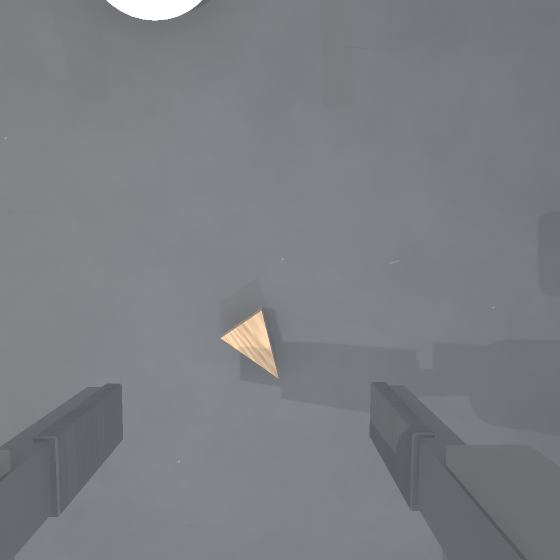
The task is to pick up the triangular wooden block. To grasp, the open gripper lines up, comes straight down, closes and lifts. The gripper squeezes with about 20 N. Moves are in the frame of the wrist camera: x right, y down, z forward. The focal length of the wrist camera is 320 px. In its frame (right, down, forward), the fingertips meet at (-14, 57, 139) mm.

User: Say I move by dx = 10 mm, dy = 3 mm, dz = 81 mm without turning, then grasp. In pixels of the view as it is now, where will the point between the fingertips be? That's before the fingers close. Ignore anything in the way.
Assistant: (274, 366)

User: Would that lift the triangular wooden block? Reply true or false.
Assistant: true

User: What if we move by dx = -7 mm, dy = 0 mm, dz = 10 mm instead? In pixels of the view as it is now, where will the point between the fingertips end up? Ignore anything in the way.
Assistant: (234, 402)

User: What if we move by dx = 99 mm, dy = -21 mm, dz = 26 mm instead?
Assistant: (445, 349)
